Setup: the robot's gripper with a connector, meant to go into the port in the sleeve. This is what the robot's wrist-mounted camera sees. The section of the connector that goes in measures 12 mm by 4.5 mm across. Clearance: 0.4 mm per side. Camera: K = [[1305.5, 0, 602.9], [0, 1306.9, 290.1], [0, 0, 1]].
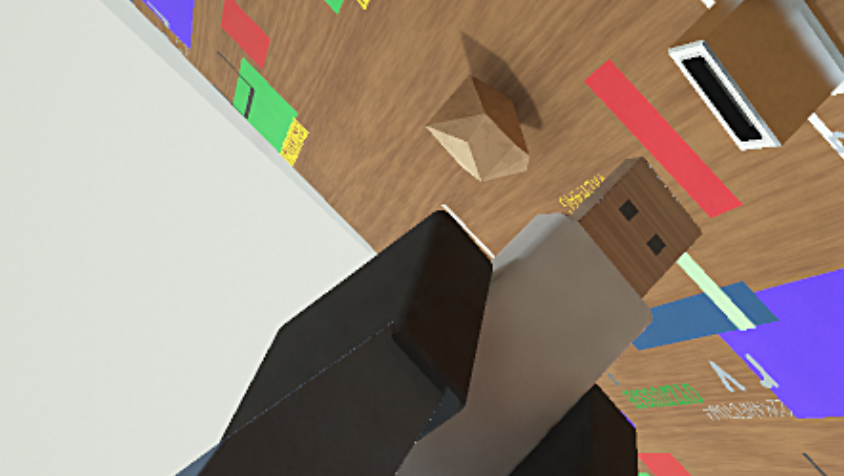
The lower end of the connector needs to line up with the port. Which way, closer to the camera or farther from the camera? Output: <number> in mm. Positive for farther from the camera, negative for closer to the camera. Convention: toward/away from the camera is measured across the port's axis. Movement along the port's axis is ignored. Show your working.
Tip at [665, 195], port at [722, 99]
Gap along the axis ≈ 13.1 mm
Pushed straight in, it lands at [735, 122]
Its miss has a component of 7.8 px farther from the camera
Scale that way ≈ 3.88 px/mm
Offset = 7.8 / 3.88 = 2.0 mm
Answer: -2.0
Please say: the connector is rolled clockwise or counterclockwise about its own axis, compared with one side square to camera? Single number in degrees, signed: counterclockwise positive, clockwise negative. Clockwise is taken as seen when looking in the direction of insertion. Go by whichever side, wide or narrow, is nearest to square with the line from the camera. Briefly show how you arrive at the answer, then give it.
Across its tip, its midline runs from [634, 156] to [694, 233]
Square to the camera, that would run from [628, 159] to [701, 230]
So it's rolled about 19° clockwise
Answer: -19
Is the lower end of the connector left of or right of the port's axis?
Right
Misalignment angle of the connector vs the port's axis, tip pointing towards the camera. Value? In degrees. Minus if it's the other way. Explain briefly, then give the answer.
If it were straight, the connector would be seen about 67° from end-on
It's seen about 67° from end-on
Its back end leans 67 - 67 = 0°
Answer: 0
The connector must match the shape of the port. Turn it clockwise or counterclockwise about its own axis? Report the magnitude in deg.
Clockwise, 1°
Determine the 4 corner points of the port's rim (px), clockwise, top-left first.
[680, 60], [702, 54], [764, 138], [740, 141]
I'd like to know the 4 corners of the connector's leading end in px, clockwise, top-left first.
[625, 157], [643, 155], [704, 232], [685, 233]
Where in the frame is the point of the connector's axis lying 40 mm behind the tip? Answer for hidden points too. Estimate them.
[427, 441]
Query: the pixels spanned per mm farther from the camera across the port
3.9
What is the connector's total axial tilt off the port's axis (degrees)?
0°
